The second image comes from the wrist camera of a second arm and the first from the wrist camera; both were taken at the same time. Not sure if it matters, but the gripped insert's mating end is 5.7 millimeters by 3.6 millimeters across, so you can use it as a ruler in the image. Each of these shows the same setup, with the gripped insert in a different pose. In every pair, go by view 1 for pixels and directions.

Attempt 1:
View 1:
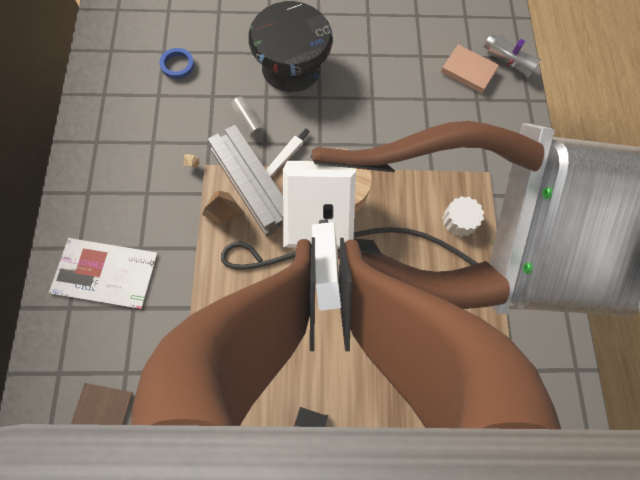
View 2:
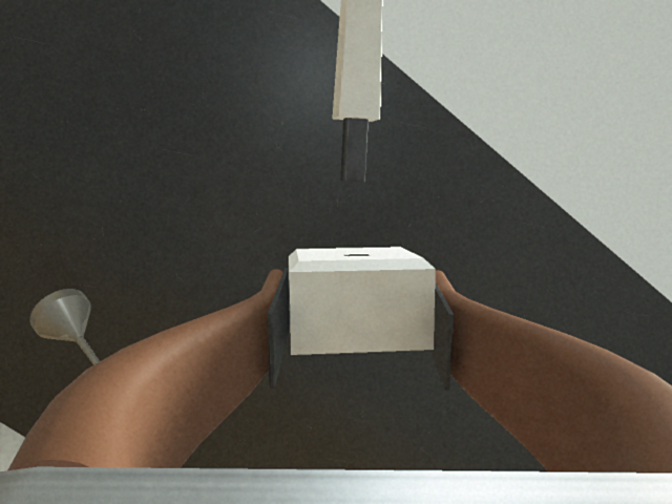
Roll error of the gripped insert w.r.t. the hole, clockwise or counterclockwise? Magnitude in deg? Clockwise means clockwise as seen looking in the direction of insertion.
counterclockwise, 8°
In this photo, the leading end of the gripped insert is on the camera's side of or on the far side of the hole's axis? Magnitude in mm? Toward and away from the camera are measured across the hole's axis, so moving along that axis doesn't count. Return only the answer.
far side, 0.8 mm
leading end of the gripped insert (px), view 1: (324, 226)
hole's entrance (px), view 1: (328, 211)

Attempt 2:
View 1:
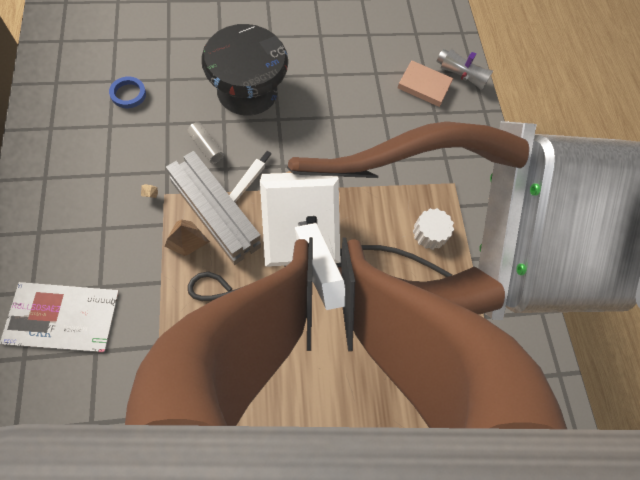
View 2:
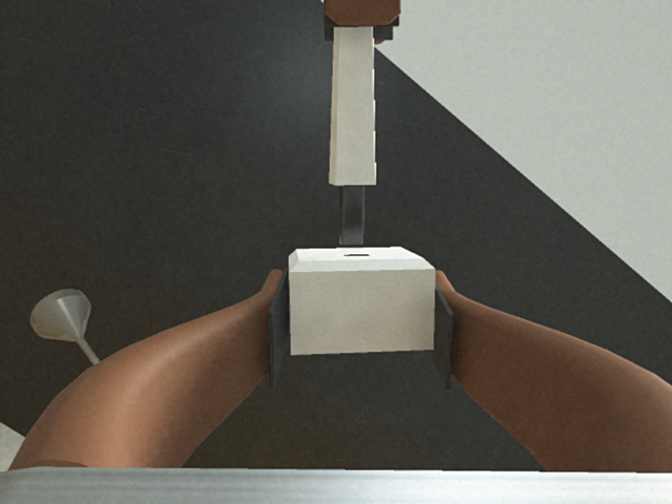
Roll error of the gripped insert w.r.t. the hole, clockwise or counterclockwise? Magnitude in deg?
counterclockwise, 7°
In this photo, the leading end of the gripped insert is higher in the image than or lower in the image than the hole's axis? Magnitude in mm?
lower, 1.0 mm
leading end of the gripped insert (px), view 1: (303, 228)
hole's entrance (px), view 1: (311, 224)

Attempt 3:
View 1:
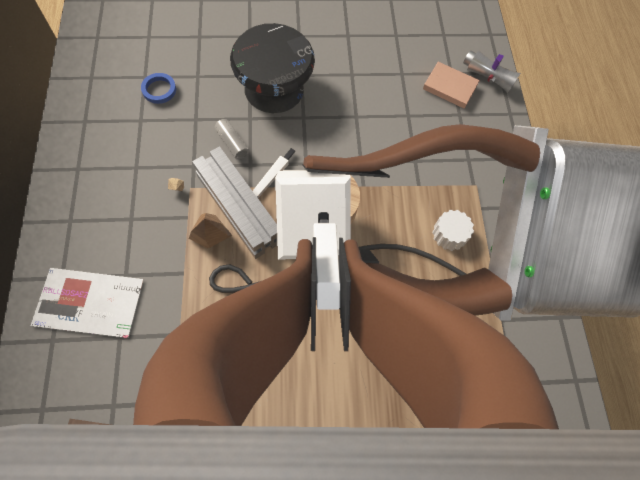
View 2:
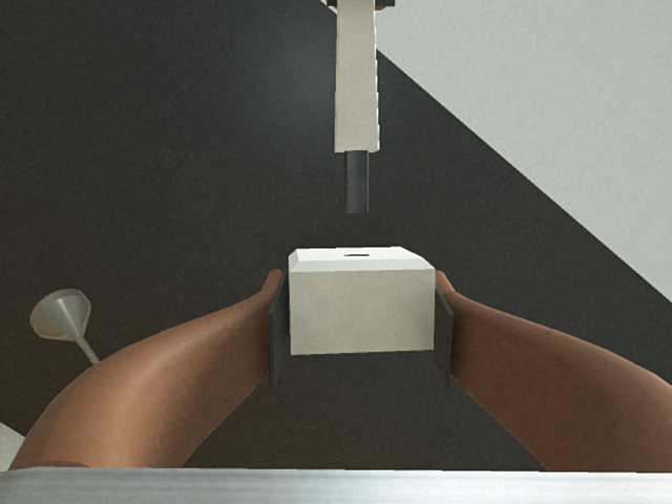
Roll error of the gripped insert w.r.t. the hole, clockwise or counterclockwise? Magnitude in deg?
clockwise, 2°
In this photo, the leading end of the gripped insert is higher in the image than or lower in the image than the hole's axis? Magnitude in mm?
0.0 mm
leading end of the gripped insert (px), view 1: (324, 226)
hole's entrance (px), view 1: (323, 220)
